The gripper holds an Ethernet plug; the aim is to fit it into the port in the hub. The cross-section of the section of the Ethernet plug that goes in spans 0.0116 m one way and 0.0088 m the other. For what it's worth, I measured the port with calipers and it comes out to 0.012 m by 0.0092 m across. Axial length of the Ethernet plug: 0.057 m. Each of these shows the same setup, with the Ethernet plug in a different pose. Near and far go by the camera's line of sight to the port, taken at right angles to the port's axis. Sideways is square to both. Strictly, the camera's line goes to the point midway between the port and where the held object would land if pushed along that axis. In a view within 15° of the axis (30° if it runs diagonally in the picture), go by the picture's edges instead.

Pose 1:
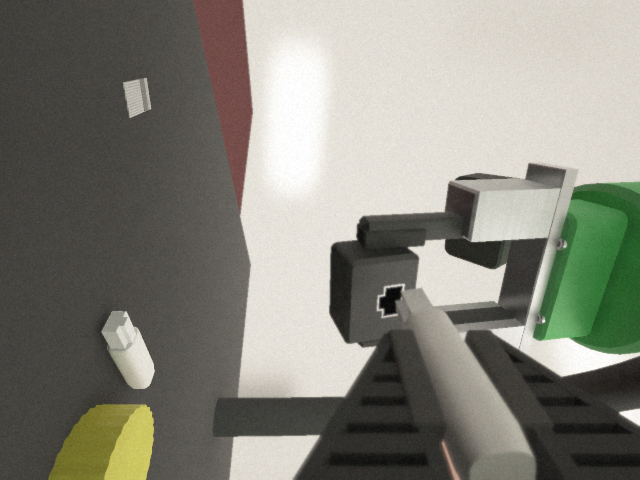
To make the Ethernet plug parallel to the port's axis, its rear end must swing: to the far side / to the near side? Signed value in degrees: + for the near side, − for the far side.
-12
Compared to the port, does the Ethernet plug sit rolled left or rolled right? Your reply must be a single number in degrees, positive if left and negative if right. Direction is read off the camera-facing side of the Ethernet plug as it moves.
11
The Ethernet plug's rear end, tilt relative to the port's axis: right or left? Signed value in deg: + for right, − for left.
-11
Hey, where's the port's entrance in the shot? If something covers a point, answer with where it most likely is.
[392, 300]

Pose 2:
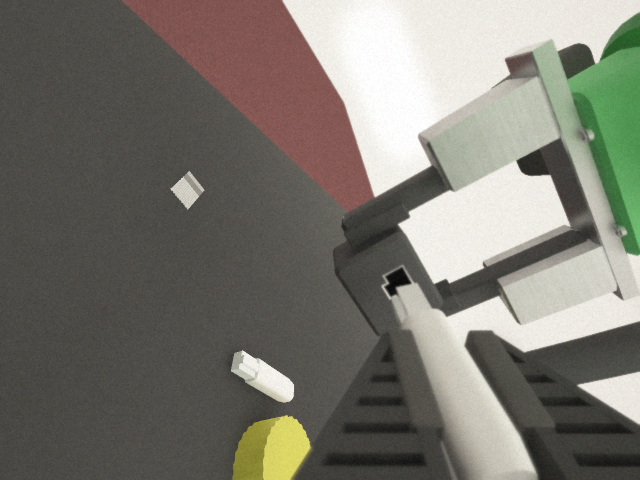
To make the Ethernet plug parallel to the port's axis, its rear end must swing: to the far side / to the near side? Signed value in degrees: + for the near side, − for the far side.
6
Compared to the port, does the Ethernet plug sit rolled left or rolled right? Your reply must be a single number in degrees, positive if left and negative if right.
-18
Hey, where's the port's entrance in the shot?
[401, 284]

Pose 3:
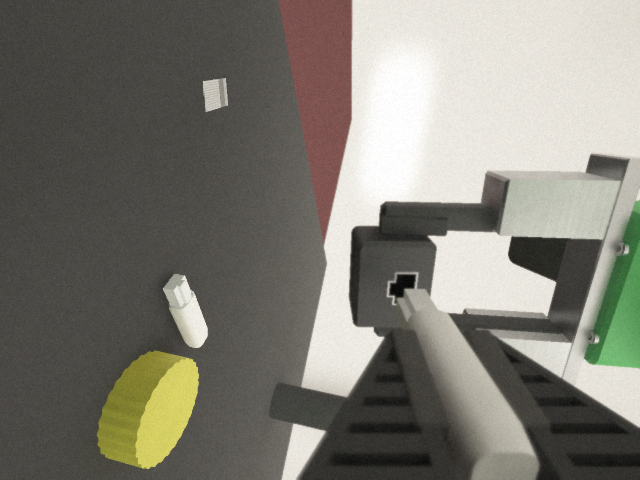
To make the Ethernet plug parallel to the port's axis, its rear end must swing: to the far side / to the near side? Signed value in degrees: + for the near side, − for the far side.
0
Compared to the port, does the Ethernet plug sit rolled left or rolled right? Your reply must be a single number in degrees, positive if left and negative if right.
0
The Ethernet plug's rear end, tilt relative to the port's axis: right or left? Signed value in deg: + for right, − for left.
0
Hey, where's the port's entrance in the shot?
[405, 289]

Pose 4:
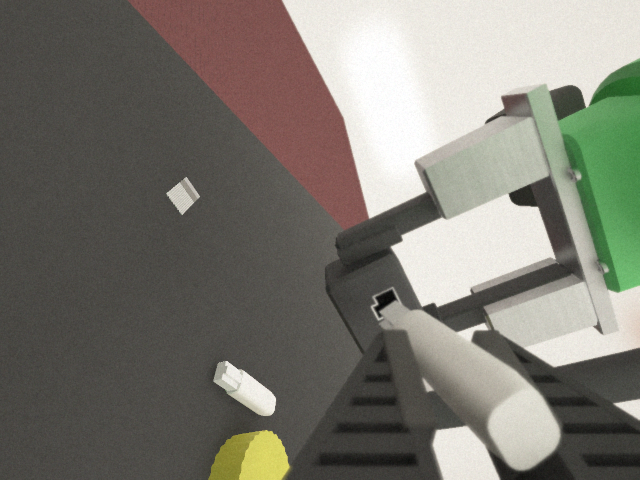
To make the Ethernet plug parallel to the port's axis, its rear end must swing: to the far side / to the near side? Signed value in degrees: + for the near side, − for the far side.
-9
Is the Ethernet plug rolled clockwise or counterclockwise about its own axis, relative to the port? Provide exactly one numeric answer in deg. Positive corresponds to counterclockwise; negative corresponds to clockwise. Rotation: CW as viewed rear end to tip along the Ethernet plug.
4
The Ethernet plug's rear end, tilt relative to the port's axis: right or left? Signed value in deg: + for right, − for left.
13
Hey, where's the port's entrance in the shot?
[390, 306]

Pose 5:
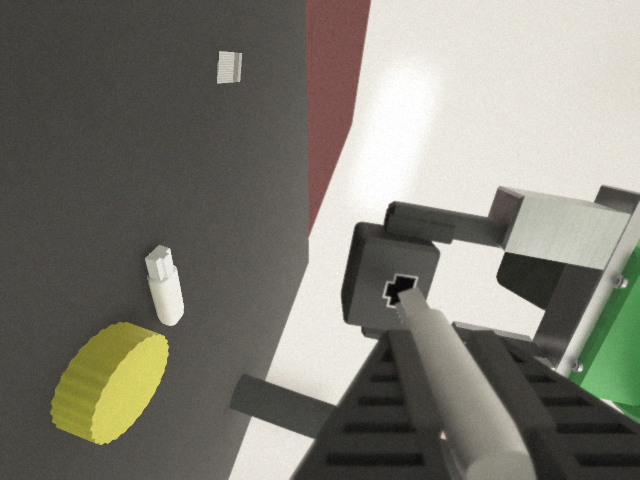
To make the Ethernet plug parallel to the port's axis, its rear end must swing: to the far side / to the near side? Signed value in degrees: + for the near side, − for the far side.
0
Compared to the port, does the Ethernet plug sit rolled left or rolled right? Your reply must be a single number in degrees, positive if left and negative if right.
32
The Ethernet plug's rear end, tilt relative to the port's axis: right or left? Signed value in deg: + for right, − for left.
0
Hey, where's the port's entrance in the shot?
[402, 291]

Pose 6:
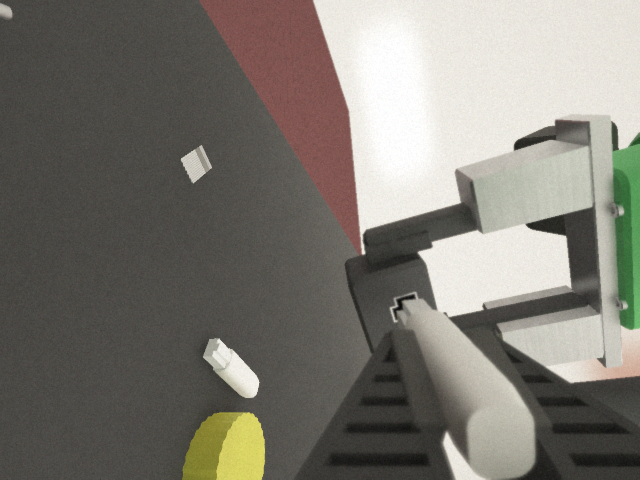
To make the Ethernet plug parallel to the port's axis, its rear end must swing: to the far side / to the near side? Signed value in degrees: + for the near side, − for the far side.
-11
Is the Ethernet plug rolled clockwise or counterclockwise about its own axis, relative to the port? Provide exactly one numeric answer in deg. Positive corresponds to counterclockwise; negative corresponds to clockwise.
-11
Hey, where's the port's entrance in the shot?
[409, 310]

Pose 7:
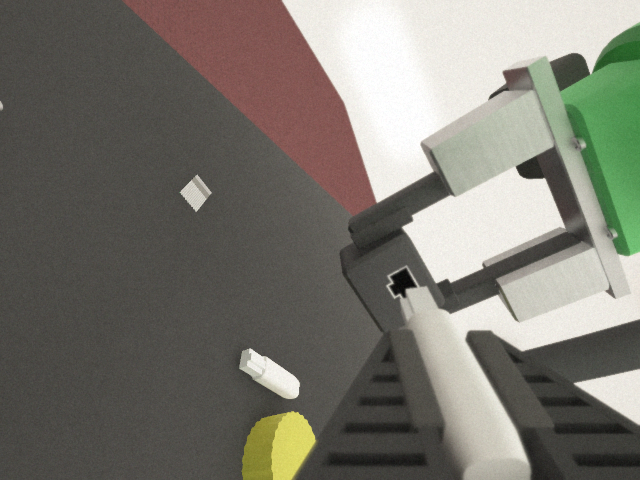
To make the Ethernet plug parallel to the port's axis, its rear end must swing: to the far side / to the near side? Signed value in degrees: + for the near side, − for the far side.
0
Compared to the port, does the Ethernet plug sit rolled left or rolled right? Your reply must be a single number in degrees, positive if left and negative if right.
-22
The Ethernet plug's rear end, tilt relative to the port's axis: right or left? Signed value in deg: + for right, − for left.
-3
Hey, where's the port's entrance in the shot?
[405, 284]

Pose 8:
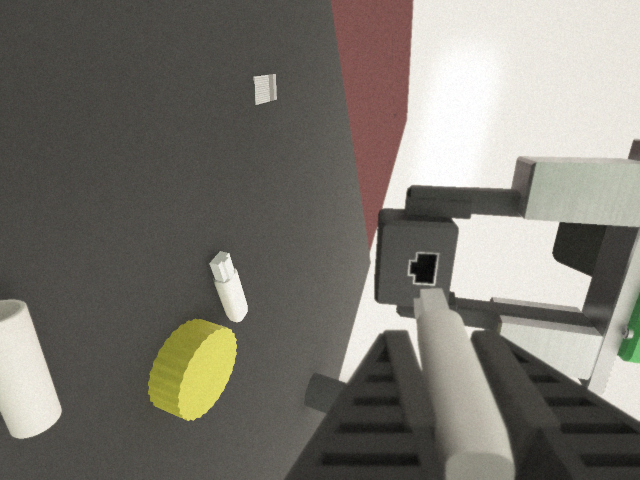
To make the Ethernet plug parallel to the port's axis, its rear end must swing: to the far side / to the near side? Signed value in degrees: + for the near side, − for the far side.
1
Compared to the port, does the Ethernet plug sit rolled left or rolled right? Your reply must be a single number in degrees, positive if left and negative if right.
8
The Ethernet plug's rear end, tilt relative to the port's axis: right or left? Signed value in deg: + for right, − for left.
-1
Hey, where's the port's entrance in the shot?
[425, 268]
